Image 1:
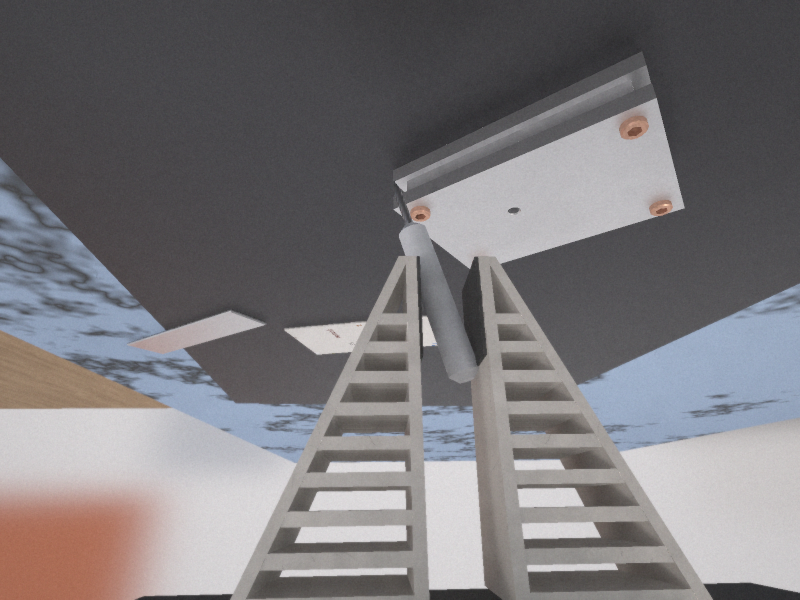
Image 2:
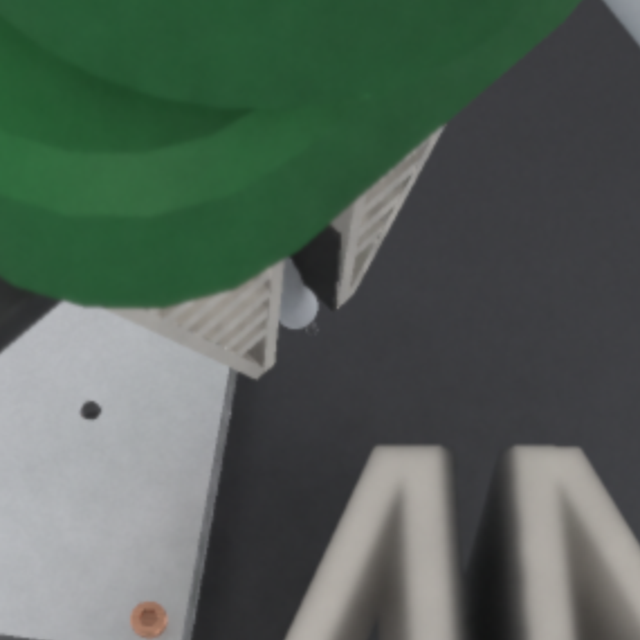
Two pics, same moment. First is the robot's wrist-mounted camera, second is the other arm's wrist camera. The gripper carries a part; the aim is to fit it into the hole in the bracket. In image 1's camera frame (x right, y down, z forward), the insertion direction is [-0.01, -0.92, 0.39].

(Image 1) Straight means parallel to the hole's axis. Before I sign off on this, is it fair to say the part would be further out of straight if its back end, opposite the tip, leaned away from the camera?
Yes
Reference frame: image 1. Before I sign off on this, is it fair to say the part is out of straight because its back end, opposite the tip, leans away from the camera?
Yes
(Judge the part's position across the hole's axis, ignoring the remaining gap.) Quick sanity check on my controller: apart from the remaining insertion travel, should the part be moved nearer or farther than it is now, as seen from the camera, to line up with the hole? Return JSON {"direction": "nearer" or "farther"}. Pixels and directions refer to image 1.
{"direction": "farther"}
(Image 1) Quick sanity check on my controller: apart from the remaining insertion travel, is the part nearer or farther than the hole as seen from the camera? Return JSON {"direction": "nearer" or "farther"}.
{"direction": "nearer"}
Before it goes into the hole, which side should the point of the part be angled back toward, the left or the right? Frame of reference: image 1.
It should be angled back toward the right.
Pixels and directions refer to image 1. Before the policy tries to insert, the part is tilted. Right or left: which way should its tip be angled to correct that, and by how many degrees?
Right, 16 degrees
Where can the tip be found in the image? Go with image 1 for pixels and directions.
(393, 181)
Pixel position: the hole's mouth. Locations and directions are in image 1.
(513, 211)
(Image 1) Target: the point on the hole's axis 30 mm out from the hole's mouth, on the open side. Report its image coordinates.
(526, 308)
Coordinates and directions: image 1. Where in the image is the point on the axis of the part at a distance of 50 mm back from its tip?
(463, 371)
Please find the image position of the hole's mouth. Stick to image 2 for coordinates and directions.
(90, 409)
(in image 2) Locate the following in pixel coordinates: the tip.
(316, 335)
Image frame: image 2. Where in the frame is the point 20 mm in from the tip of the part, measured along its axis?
(289, 298)
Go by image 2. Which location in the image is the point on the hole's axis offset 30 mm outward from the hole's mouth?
(68, 321)
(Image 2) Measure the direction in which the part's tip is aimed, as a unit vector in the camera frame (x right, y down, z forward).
[0.21, 0.13, 0.97]
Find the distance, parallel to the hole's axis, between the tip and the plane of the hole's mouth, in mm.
3.1 mm
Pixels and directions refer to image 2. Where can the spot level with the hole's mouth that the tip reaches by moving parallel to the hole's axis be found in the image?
(315, 344)
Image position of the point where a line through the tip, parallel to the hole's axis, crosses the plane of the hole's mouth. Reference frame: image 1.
(393, 170)
